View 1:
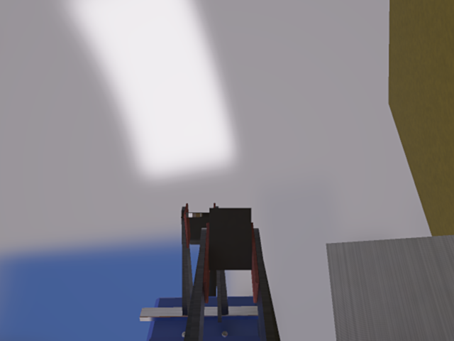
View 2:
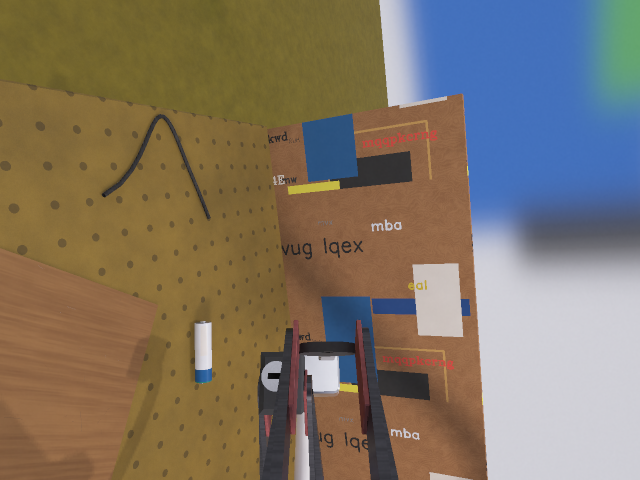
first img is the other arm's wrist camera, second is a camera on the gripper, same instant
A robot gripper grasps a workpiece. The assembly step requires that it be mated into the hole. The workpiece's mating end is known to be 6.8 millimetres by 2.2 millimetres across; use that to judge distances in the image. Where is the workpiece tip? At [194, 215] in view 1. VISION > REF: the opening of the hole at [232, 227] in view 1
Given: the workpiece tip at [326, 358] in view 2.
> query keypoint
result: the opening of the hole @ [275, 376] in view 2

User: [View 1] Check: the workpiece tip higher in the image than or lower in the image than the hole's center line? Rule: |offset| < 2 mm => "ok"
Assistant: higher

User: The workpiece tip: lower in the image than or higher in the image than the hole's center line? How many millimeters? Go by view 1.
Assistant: 7 mm higher

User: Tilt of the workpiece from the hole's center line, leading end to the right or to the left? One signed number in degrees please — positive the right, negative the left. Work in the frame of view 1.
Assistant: 0.4
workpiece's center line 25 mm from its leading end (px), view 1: [197, 214]
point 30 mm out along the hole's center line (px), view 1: [231, 225]
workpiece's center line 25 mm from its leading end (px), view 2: [326, 353]
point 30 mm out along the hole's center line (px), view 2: [266, 373]
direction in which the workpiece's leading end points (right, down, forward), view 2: [0.00, 0.34, 0.94]

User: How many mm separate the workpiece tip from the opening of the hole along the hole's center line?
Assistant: Hard to tell at this size: probably 0 to 13 mm. A closer look would help.
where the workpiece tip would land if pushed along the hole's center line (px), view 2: [326, 358]
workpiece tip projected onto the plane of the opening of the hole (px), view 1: [193, 215]
